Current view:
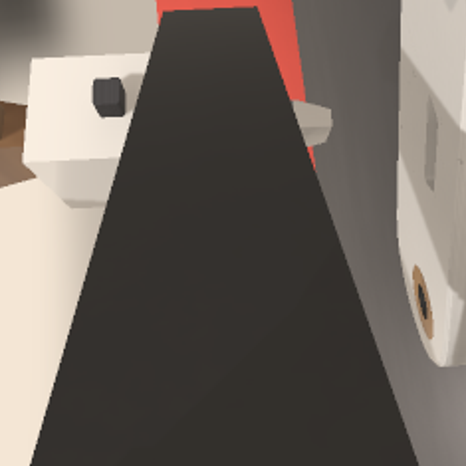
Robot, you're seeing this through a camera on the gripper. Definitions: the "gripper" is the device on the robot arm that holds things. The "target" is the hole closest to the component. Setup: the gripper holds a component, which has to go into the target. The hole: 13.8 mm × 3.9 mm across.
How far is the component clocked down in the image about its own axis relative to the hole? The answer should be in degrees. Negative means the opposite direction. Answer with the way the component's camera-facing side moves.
32
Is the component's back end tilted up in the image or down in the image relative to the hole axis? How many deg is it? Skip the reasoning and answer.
Up, 4°
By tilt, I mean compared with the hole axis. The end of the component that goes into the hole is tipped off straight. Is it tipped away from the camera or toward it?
away
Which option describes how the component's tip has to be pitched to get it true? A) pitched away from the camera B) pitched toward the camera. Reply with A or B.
B
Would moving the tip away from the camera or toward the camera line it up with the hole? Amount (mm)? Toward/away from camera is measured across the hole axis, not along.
Toward, 4.4 mm
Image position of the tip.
[327, 126]
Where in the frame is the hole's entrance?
[430, 147]
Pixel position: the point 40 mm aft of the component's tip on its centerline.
[11, 142]
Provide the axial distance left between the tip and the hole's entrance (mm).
11.3 mm
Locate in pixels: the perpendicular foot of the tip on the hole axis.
[336, 158]
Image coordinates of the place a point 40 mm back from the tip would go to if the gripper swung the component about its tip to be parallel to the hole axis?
[16, 162]
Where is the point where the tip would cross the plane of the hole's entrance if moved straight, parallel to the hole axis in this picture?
[416, 116]
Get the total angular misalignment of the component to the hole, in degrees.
5°
